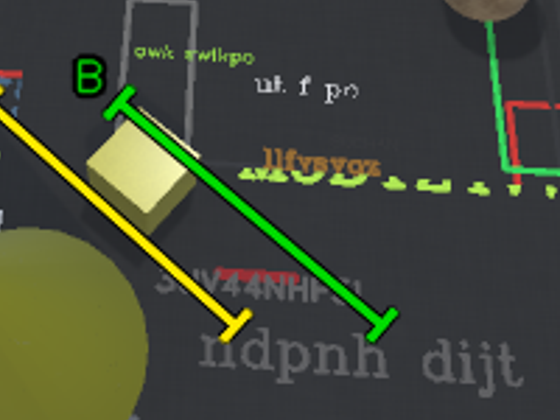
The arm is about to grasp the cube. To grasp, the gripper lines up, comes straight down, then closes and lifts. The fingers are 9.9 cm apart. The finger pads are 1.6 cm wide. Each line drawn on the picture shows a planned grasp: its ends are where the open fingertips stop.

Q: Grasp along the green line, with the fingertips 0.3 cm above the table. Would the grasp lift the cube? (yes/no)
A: no
